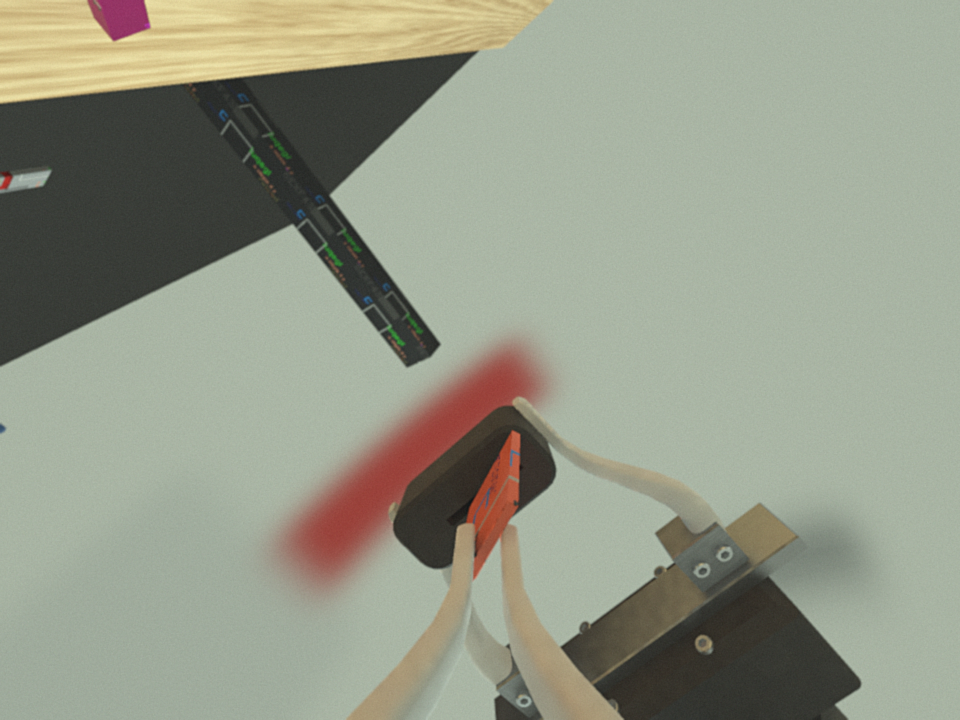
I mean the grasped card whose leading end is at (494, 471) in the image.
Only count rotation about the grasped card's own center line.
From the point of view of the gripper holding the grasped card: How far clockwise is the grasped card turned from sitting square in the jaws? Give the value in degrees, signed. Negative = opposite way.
26
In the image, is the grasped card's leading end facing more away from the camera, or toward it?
away
